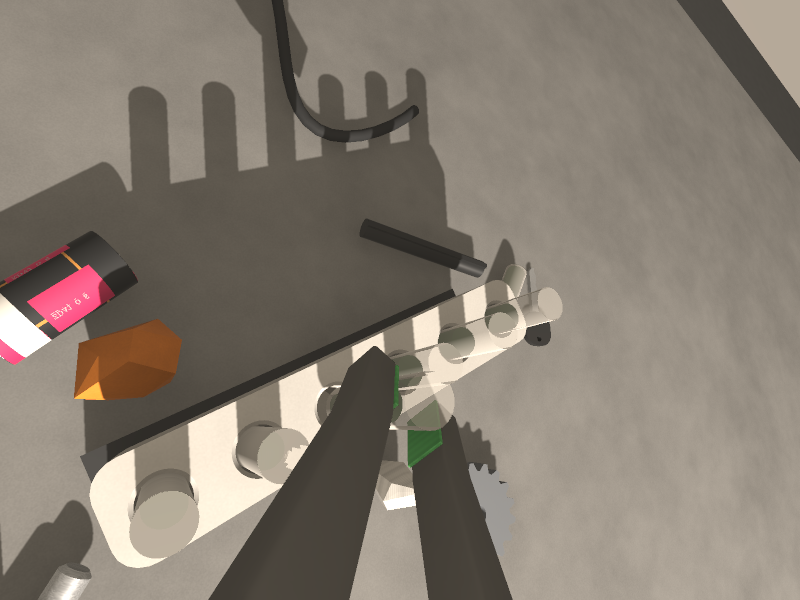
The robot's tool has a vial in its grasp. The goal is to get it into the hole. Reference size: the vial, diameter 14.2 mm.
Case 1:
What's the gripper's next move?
It's lined up and straight, so slide it straight in.
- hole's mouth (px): (338, 406)
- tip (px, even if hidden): (344, 406)
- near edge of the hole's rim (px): (317, 408)
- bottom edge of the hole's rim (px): (339, 428)
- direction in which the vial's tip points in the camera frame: [-0.48, 0.23, 0.85]
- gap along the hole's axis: 5.9 mm
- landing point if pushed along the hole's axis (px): (338, 407)
